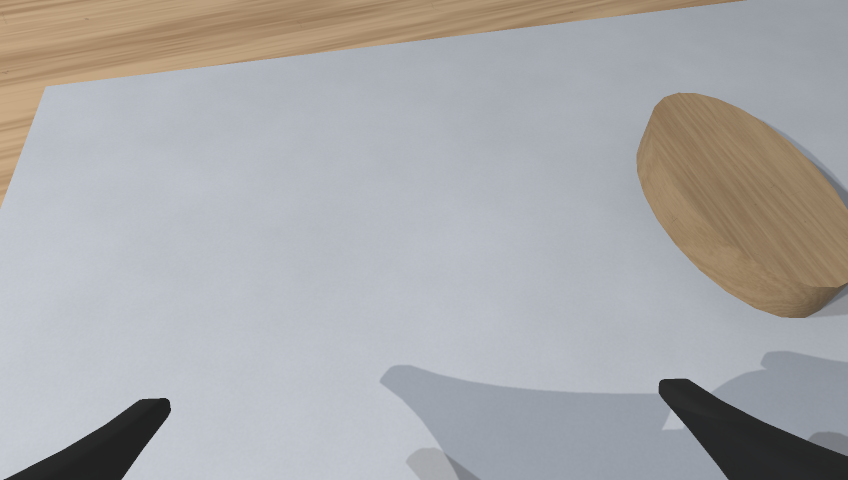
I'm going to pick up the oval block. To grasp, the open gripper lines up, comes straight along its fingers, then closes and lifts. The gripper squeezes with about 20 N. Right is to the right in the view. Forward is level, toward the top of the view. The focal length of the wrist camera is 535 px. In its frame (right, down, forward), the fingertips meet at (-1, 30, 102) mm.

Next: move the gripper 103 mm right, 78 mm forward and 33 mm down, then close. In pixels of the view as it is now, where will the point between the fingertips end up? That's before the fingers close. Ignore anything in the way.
(731, 208)

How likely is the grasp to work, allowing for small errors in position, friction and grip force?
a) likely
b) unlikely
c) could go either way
a
